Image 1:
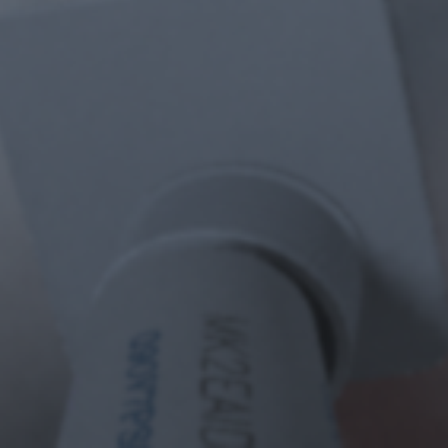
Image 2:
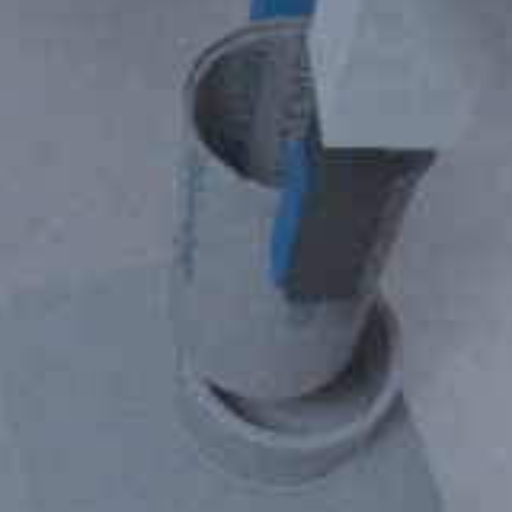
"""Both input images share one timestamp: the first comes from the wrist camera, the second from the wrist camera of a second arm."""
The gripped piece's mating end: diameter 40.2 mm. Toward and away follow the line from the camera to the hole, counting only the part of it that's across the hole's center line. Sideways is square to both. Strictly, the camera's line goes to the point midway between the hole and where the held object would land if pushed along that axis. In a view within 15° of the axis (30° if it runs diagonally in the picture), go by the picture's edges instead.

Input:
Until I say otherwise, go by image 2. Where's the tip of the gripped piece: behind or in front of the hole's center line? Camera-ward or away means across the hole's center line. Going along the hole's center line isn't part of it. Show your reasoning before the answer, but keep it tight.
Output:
Image 2: tip at (261, 321), hole at (293, 343)
Image 1: tip at (200, 342), hole at (217, 346)
Let g be the gap along the axis, d the offset away from image 2's camera, and s the offset to the right in image 2
s ≈ -8.0 mm
In image 2 it looks 1.9 mm out along the axis: 0.46 g + 0.89 d + 0.03 s = 1.9
In image 1 it looks 0.3 mm out along the axis: 0.58 g + 0.09 d + 0.81 s = 0.3
Solving: g = 12.3 mm, d = -4.0 mm
Final answer: in front
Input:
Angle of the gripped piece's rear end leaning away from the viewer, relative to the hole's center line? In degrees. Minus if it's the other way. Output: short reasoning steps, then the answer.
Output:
If it were straight, the gripped piece would be seen about 28° from end-on
It's seen about 39° from end-on
Its rear end leans 39 - 28 = 11° away from the viewer, so its tip points toward the viewer
Final answer: 11
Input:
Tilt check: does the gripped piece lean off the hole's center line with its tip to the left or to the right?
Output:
right
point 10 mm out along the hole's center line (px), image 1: (207, 375)
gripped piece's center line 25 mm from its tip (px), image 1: (199, 428)
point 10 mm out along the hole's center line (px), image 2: (300, 323)
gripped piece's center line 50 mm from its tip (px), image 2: (300, 153)
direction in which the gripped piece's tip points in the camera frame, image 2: [-0.03, 0.57, 0.82]
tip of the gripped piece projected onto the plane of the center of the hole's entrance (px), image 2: (253, 346)
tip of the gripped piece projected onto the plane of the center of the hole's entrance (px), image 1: (213, 307)
